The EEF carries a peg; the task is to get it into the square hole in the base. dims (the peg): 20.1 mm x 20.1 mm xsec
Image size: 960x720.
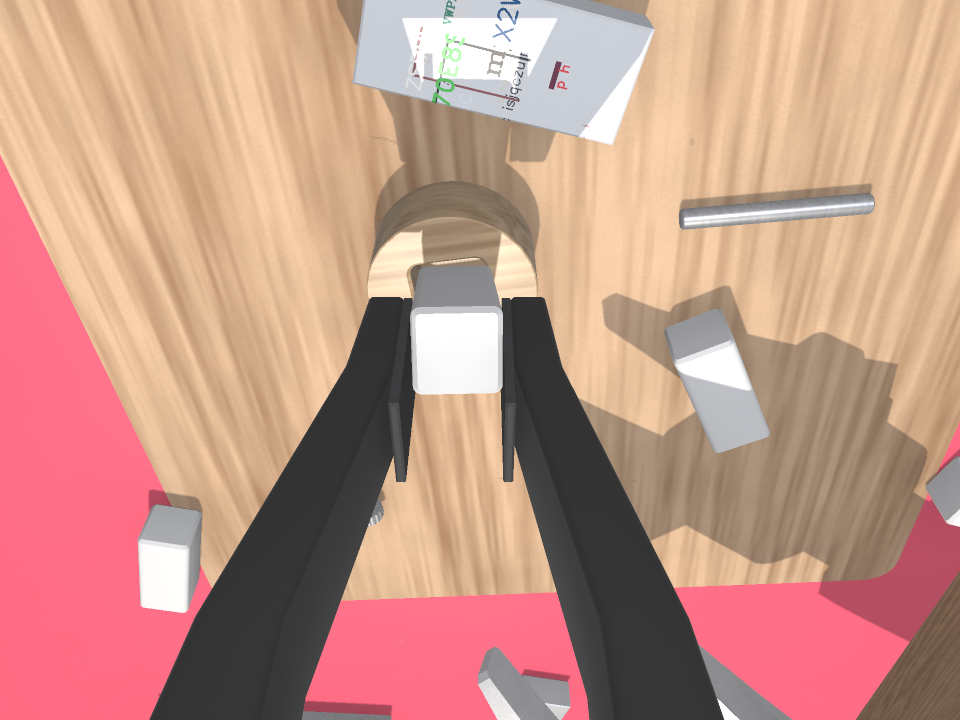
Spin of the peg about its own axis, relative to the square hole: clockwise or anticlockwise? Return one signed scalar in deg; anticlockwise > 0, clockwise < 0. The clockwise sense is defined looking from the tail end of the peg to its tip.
-8
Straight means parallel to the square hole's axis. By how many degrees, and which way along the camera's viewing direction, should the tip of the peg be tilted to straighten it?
21° toward the camera
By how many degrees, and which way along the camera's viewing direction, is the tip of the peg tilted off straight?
21° away from the camera
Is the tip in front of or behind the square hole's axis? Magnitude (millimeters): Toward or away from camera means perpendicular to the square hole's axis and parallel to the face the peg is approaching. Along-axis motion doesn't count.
5.5 mm in front
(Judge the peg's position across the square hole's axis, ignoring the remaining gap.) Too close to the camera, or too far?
Too close.
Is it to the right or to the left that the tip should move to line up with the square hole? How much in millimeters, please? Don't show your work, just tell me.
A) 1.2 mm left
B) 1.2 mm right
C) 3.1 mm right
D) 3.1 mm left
A
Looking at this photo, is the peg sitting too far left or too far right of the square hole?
It's sitting too far right.
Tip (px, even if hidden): [455, 301]
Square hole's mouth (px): [452, 294]
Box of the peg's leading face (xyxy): [422, 269, 487, 332]
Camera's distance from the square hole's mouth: 22.2 cm
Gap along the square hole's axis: 11.3 mm
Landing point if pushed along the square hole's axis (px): [456, 279]
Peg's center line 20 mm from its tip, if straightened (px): [453, 345]
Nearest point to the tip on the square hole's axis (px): [450, 317]
